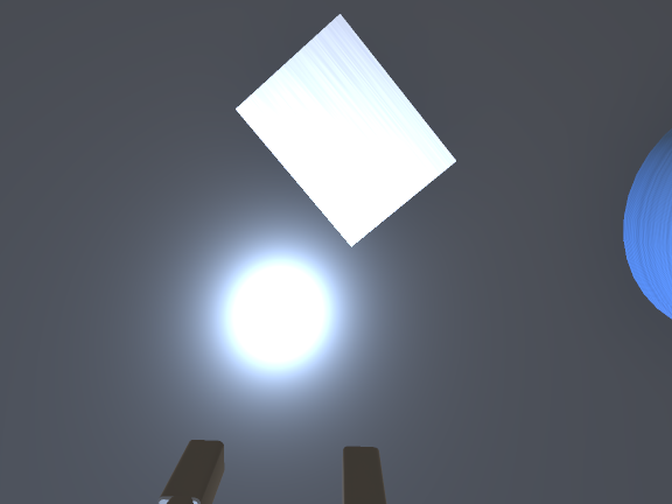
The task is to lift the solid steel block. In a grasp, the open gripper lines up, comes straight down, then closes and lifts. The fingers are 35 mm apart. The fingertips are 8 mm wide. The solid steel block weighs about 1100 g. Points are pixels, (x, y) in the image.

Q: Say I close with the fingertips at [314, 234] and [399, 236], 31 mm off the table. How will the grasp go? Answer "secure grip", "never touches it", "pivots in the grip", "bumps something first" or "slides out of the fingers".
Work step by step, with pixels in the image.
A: Way in: clear.
The fingers overlap it by 7 mm from their tips.
They meet a corner or a slope.
That's too steep for friction to hold.
Answer: slides out of the fingers
